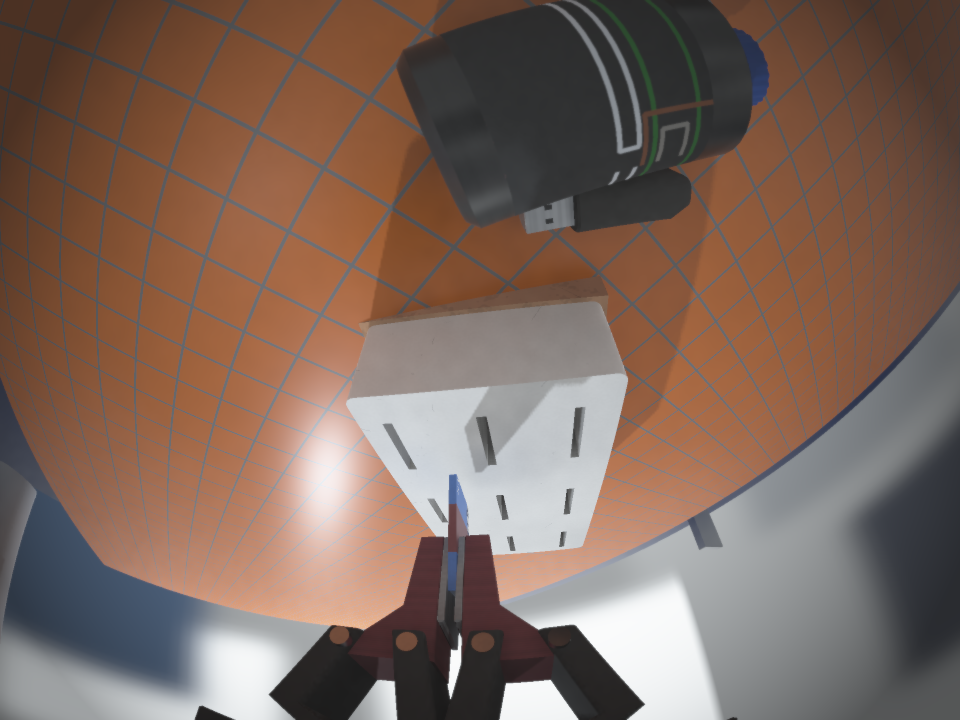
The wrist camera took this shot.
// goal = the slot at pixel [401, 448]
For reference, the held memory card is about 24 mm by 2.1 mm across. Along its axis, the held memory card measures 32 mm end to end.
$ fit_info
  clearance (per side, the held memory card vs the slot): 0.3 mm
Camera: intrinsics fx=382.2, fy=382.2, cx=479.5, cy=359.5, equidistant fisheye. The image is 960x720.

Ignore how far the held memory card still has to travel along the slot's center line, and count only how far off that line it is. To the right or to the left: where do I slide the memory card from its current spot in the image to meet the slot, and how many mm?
To the left, 18 mm
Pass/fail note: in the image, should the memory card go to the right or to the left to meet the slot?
To the left
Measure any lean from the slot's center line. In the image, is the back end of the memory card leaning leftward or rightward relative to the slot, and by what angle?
Rightward, 2°
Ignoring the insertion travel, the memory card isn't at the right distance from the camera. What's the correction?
Bring it closer to the camera.
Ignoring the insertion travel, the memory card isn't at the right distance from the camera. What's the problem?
It's too far from the camera.
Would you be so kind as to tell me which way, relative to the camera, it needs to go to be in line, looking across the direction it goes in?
Toward the camera
